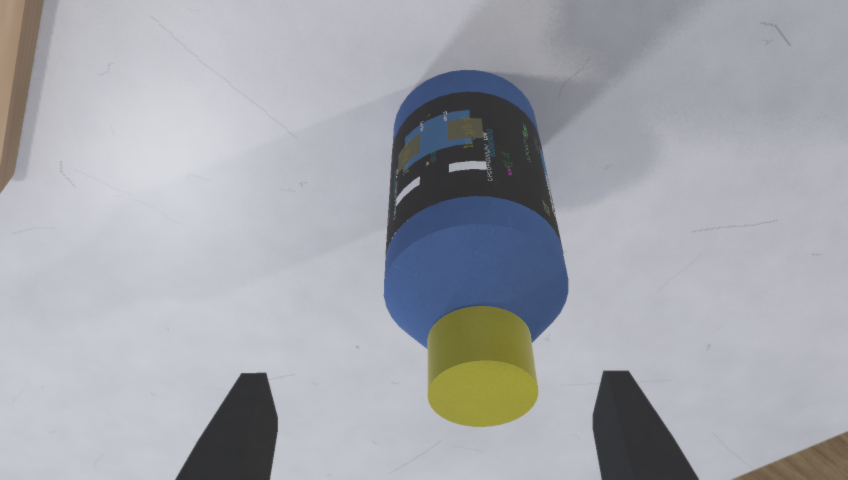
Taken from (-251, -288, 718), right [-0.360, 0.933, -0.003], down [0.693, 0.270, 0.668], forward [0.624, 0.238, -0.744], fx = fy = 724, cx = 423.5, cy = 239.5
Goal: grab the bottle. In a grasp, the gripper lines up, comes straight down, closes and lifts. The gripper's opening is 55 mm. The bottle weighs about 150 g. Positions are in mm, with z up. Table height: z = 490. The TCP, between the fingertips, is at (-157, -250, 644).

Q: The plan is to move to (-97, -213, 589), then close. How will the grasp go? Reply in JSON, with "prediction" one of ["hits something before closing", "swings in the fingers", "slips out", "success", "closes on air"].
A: {"prediction": "slips out"}
